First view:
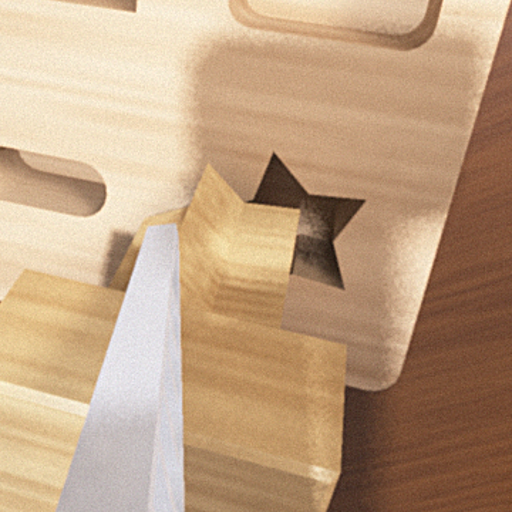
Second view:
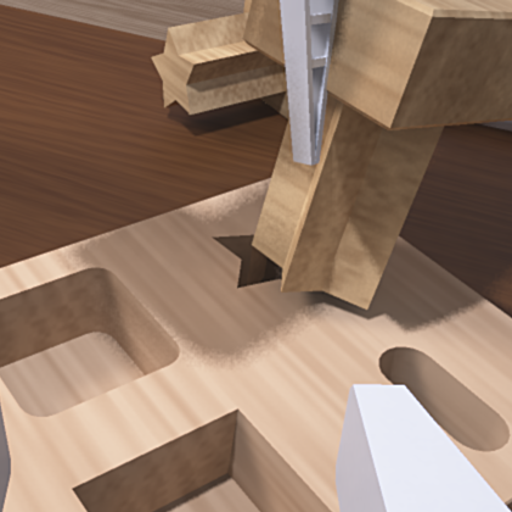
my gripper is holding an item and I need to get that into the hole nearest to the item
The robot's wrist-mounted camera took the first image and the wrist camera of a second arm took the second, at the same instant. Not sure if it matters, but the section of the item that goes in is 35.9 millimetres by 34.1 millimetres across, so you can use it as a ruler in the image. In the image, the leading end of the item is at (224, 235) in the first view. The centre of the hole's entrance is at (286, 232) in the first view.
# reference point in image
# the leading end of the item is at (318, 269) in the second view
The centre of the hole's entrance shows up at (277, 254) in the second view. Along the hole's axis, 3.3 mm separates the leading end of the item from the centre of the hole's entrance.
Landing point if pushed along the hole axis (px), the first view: (226, 229)
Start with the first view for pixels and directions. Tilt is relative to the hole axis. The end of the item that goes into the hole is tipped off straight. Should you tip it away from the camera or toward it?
away
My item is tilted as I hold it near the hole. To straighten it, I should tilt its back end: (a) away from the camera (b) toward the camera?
b
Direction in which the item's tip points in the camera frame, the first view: [0.25, -0.52, 0.82]
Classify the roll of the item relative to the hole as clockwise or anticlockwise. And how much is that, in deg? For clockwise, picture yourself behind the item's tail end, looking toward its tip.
1.3° clockwise
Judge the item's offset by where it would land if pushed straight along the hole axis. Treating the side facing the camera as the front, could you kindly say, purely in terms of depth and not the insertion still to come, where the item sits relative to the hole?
Behind it
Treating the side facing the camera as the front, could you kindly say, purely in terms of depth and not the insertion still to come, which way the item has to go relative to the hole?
Toward the front
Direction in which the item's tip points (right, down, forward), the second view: [-0.19, 0.79, 0.58]
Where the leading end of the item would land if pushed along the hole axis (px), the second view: (316, 278)
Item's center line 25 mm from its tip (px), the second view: (349, 183)
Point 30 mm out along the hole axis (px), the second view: (294, 159)
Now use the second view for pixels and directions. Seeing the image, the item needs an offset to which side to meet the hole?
The left
